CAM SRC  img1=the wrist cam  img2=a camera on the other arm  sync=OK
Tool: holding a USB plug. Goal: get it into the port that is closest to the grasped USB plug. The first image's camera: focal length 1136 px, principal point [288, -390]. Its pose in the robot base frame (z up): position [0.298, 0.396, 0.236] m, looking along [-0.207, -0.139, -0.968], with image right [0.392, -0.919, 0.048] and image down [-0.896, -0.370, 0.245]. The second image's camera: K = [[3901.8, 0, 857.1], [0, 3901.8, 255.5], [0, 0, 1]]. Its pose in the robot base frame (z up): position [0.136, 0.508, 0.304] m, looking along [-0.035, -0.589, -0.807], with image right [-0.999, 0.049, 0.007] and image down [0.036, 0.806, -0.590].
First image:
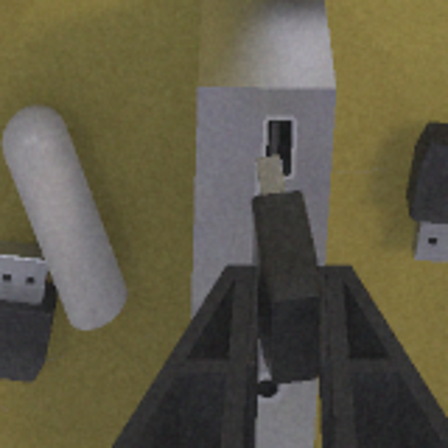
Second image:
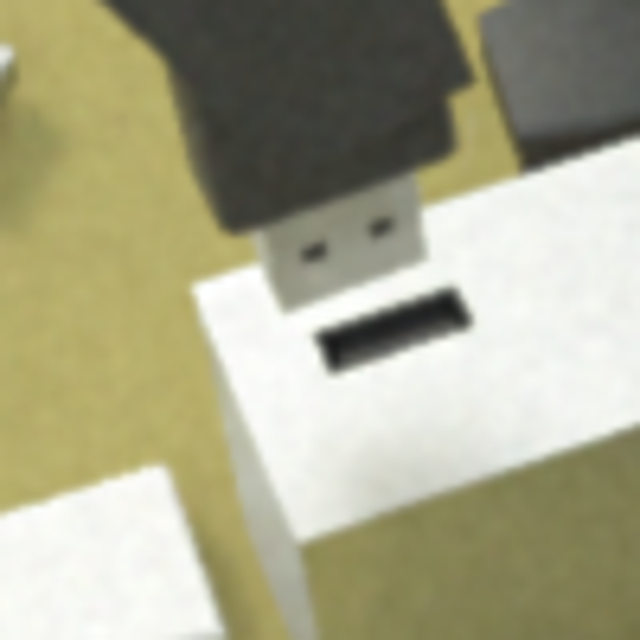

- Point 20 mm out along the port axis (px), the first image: [283, 230]
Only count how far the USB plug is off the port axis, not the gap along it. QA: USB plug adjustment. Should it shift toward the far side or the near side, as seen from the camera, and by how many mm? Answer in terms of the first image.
Far side, 3.6 mm
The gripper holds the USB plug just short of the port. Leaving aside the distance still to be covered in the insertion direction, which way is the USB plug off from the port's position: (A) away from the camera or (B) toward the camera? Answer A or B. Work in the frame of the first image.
B
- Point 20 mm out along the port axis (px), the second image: [369, 175]
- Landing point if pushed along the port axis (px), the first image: [265, 132]
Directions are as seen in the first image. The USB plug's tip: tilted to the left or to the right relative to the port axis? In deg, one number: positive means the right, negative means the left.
-6
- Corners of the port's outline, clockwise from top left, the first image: [267, 120], [293, 120], [290, 175], [265, 175]
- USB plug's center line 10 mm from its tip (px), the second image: [329, 180]
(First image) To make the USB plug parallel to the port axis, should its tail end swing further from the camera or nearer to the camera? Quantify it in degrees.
0 degrees
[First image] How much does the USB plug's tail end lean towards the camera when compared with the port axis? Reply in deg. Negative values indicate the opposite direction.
0
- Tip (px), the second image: [347, 270]
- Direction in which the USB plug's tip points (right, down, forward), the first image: [-0.15, -0.24, 0.96]
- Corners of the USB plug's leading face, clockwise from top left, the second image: [262, 278], [410, 223], [432, 263], [282, 319]
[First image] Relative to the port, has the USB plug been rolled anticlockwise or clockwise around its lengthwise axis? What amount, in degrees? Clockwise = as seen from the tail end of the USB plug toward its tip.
Anticlockwise, 3 degrees
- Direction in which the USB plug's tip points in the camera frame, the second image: [0.04, 0.66, 0.75]
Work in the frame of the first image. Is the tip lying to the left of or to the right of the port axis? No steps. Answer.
Left
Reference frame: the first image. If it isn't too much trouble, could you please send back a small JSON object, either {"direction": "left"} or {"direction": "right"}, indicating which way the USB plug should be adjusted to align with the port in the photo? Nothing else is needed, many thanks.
{"direction": "right"}
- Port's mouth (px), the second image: [393, 330]
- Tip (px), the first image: [267, 184]
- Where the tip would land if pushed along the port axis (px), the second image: [364, 370]
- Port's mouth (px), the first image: [279, 148]
